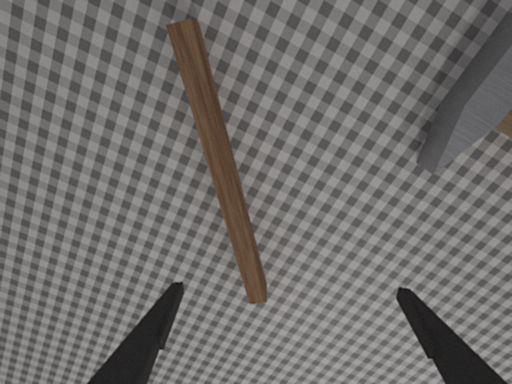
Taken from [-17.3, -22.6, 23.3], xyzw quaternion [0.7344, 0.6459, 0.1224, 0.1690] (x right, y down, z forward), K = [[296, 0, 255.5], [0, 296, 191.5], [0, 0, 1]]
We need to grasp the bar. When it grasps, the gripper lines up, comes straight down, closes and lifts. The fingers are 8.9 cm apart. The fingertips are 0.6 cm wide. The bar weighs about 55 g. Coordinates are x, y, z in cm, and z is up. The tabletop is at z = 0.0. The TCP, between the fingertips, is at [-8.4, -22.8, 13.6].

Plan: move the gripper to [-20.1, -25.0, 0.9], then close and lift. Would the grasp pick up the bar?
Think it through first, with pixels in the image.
Open fingertips: [161, 20] and [295, 19]
Their height above the table: 0.9 cm
Way in: clear.
The fingers overlap it by 1.5 cm from their tips.
They only catch its edge, so the first finger pushes it aside.
Answer: No.
